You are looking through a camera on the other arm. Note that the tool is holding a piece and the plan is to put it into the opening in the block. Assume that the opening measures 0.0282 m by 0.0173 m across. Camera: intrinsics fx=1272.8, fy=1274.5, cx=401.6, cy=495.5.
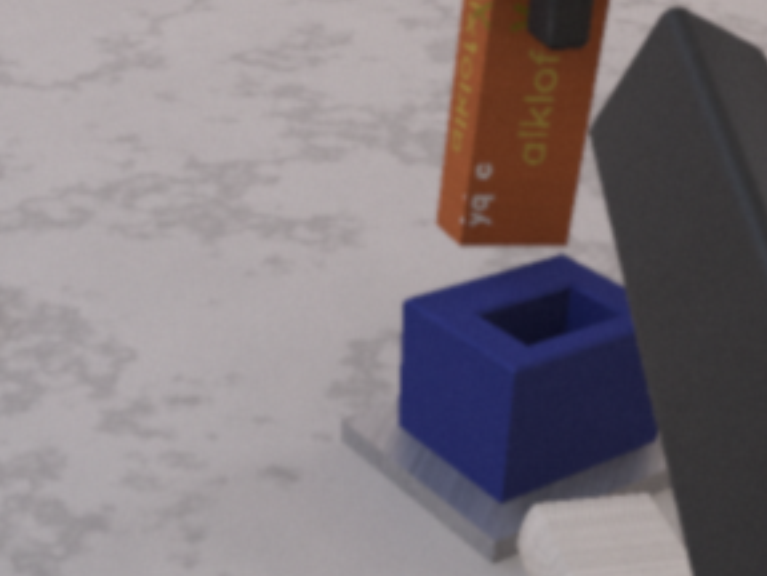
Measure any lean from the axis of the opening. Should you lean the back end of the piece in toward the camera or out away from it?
toward
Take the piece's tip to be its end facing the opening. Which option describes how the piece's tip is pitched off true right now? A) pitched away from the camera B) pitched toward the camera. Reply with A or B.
B
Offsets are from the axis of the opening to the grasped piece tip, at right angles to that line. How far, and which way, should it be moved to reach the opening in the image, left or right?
13.3 mm right
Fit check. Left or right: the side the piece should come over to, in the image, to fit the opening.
Right
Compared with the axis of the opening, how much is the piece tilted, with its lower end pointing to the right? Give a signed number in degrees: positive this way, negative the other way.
-3.0
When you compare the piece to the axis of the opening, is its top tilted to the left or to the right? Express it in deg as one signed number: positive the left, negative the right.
-3.0
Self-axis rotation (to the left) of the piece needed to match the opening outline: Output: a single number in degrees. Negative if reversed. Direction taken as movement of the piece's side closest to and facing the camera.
-18.1
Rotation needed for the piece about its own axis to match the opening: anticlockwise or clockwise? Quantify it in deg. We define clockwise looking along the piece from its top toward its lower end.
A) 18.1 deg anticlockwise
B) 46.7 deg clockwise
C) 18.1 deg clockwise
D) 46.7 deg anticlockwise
A
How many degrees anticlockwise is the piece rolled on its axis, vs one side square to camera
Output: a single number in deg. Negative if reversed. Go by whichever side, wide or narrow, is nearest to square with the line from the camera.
+24.6
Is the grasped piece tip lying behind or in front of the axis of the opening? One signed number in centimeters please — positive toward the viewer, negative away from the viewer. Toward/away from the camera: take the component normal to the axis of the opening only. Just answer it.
-3.25
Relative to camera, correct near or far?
Near
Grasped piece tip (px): (501, 234)
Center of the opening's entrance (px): (550, 312)
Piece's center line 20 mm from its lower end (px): (513, 152)
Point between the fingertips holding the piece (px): (528, 23)
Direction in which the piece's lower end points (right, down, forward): [-0.10, 0.86, 0.49]
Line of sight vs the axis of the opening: 63.8 deg
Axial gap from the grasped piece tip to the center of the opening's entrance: 0.36 cm
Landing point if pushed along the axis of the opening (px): (499, 248)
